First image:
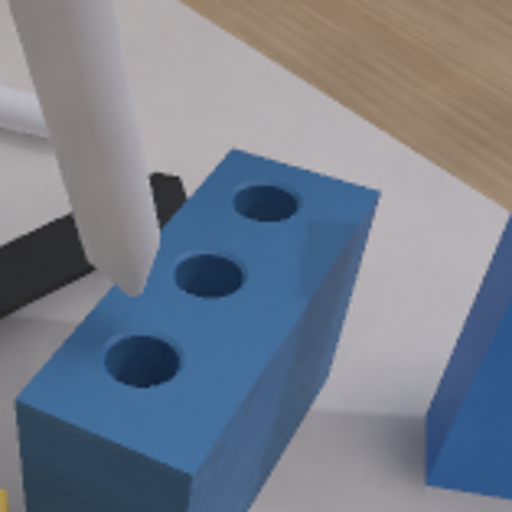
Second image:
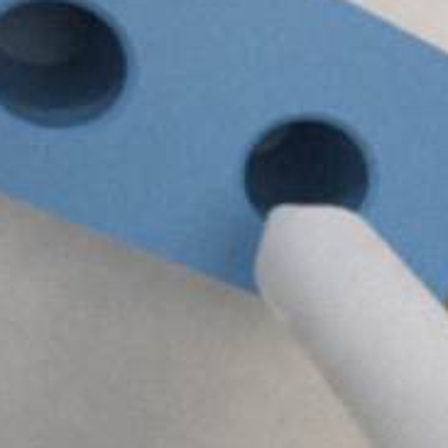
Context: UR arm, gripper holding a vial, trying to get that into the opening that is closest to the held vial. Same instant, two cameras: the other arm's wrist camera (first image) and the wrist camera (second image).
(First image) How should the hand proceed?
Swing the vial's rear end 11.5 degrees right and 9.1 degrees away from the camera, pivoting on its tip. Shift the vial 2 mm right and 4 mm toward the camera. Then slide it straight in.
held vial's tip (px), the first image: (134, 289)
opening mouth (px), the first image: (142, 357)
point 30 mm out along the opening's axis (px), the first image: (151, 195)
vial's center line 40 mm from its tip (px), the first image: (76, 62)
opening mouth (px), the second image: (308, 179)
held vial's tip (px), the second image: (282, 219)
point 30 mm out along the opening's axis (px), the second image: (369, 247)
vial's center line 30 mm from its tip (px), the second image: (400, 363)
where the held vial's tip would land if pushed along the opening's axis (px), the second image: (266, 197)
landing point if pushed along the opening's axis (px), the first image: (132, 339)
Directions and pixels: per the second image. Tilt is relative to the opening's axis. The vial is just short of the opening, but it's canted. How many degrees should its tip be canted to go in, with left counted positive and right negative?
-7.7°
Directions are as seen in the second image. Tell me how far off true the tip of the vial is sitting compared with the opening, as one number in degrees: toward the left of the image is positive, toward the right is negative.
7.7°
